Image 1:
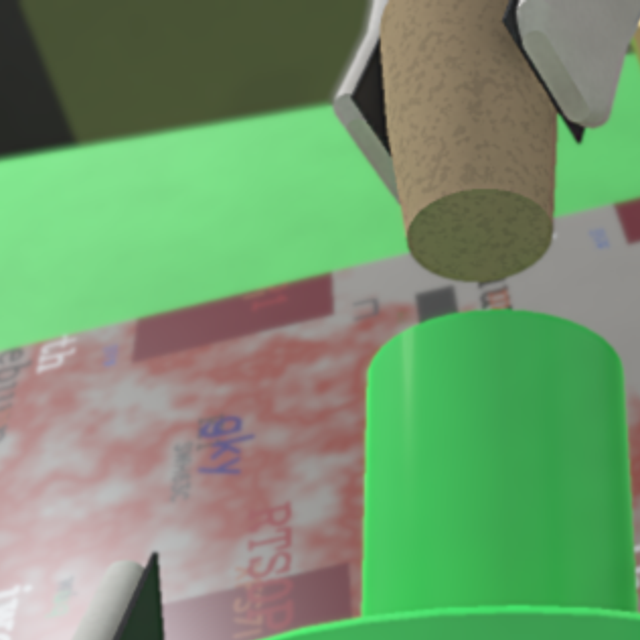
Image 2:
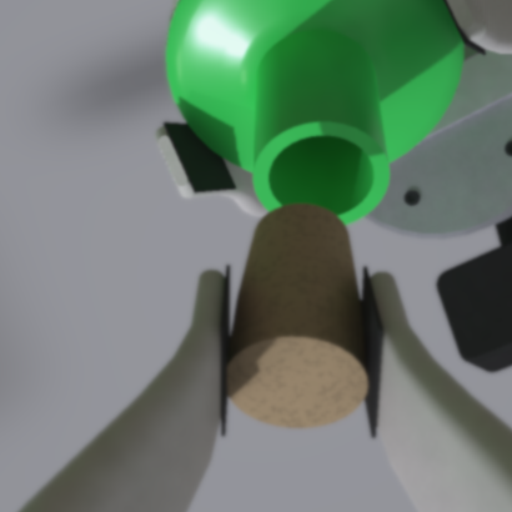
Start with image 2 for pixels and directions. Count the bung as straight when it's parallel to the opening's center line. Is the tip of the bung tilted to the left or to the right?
The tip is tilted to the right.

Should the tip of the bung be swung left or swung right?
It should be swung left.

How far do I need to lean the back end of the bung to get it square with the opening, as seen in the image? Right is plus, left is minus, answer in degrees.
3°

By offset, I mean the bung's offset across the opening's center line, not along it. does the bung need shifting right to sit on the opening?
yes

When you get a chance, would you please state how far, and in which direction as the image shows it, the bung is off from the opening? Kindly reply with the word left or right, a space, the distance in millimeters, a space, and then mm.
left 3.9 mm

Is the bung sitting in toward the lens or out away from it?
in

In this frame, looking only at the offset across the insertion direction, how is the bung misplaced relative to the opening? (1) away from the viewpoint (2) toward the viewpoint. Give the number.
2

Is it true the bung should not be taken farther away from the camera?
No
